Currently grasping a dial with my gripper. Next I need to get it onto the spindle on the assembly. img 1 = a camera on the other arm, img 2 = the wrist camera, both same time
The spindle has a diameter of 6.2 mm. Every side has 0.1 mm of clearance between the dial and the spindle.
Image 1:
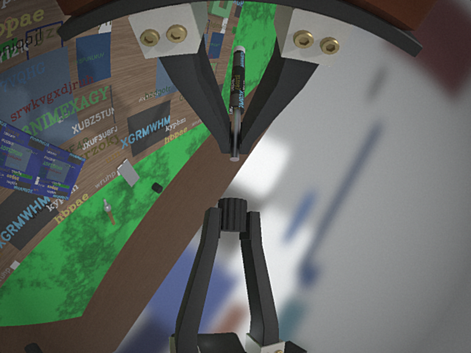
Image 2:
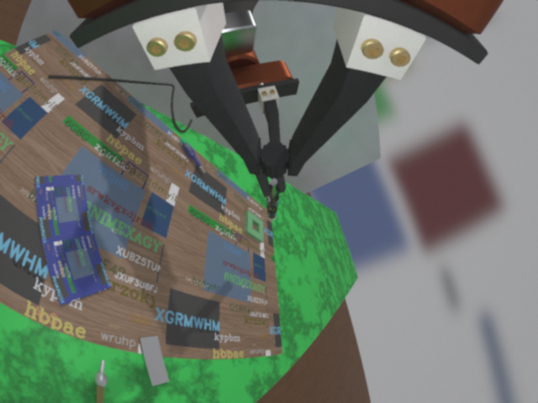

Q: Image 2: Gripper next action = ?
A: It's lined up and straight, so push it straight on.
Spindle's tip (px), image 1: x=234, y=159
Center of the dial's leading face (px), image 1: x=232, y=200
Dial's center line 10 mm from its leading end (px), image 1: x=232, y=217
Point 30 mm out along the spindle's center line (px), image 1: x=232, y=203
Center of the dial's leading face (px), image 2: x=274, y=167
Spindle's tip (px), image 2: x=273, y=181
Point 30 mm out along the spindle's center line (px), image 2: x=274, y=165
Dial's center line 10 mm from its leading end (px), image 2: x=274, y=160
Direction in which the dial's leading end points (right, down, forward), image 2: [0.00, 0.26, 0.97]
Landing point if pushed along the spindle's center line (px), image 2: x=273, y=181
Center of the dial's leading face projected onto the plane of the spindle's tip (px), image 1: x=234, y=159
